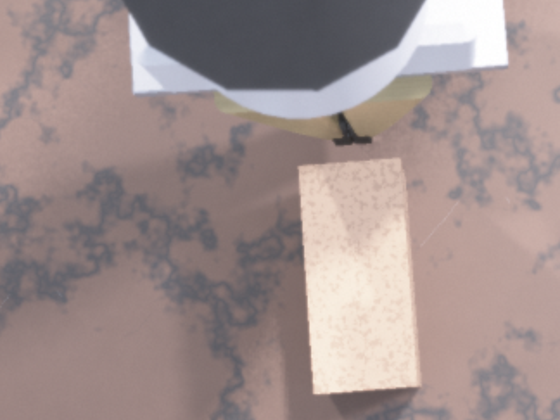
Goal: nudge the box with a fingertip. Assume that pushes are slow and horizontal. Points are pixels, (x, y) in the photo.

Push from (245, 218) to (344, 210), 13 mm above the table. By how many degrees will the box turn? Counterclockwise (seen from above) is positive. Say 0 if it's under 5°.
-31
